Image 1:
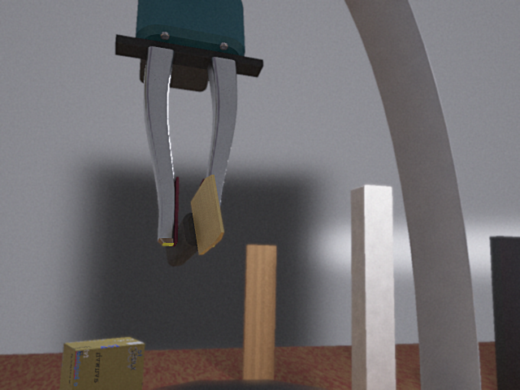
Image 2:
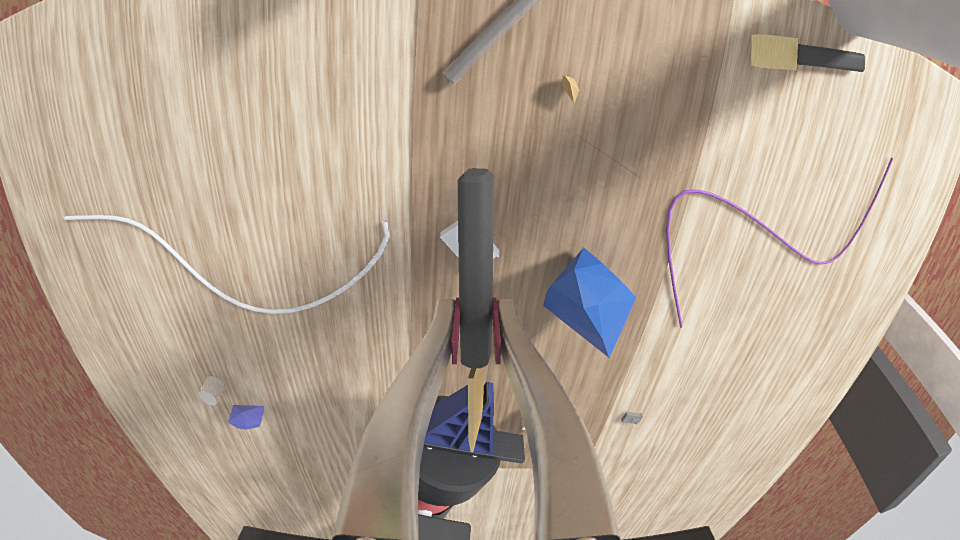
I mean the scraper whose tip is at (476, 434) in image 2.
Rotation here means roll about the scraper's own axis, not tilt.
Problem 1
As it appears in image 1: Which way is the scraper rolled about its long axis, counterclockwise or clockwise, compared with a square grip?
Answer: Counterclockwise

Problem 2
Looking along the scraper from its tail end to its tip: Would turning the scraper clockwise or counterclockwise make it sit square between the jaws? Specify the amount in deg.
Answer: 9.9° counterclockwise
